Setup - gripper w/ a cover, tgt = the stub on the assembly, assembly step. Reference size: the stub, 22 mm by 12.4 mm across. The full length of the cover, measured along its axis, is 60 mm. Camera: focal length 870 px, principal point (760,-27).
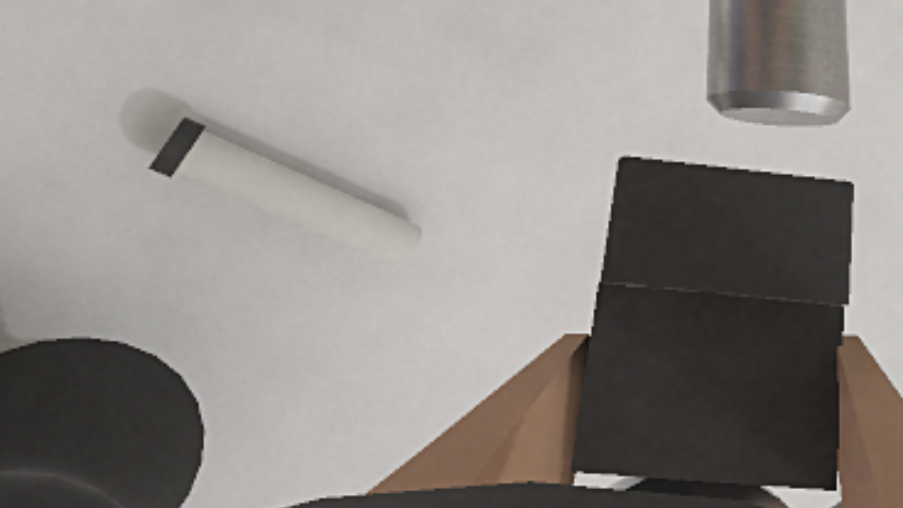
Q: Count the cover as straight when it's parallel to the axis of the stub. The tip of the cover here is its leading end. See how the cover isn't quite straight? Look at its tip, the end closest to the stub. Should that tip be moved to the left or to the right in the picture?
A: Left
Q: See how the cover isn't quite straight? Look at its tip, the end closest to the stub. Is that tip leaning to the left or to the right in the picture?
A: Right
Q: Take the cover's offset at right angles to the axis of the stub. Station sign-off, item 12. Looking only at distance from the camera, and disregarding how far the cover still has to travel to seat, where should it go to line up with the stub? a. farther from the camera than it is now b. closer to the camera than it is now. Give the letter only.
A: a
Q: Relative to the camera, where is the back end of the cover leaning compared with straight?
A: Away from the camera
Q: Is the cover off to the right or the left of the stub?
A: It's off to the left.
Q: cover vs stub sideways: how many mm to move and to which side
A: 7 mm, right
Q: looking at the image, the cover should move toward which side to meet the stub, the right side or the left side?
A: the right side
